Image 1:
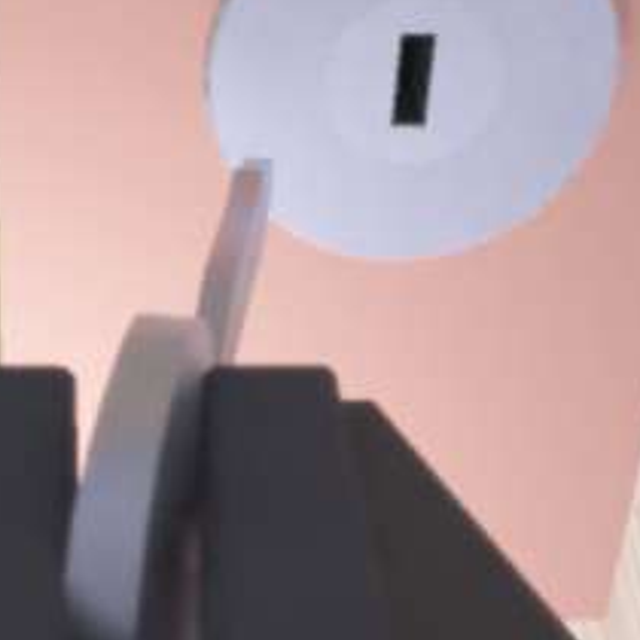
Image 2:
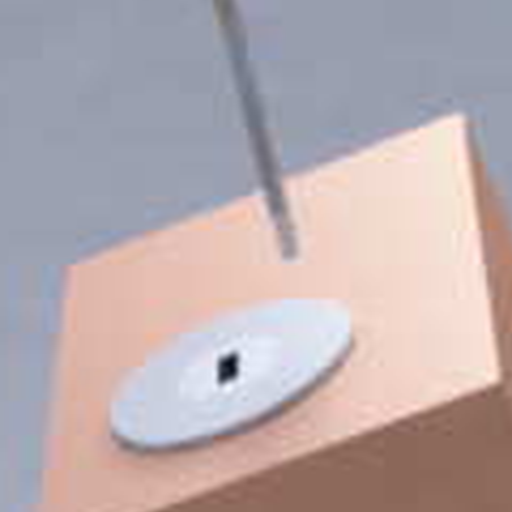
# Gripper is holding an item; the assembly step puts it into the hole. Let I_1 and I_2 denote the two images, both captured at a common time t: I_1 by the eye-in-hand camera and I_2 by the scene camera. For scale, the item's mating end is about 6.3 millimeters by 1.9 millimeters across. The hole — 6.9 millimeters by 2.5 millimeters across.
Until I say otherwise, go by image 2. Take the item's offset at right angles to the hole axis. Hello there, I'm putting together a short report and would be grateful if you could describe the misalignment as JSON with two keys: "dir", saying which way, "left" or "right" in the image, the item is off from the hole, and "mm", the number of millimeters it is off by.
{"dir": "right", "mm": 11.3}

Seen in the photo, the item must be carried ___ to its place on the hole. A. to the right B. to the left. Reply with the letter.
B

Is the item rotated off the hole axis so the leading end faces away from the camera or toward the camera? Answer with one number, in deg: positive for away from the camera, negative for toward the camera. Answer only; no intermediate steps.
1.4

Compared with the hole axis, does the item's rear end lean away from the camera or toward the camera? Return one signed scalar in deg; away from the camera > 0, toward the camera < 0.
-1.4

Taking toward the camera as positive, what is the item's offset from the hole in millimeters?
-1.0 mm

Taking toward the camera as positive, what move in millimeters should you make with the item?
1.0 mm

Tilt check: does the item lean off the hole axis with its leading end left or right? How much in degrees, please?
Left, 9.9 deg
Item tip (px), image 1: (259, 170)
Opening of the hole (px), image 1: (413, 80)
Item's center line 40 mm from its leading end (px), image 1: (159, 539)
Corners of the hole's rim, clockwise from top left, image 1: (400, 32), (436, 33), (425, 127), (390, 126)
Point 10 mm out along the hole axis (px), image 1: (433, 142)
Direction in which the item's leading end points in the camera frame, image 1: [0.18, -0.56, 0.81]
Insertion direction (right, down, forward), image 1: [0.01, -0.56, 0.83]
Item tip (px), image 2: (290, 255)
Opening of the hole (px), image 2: (228, 368)
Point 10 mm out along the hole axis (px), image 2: (190, 290)
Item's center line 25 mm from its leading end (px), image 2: (236, 41)
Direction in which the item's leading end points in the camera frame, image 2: [0.27, 0.91, 0.32]
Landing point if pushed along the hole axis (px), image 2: (321, 320)
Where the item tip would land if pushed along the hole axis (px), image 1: (252, 117)
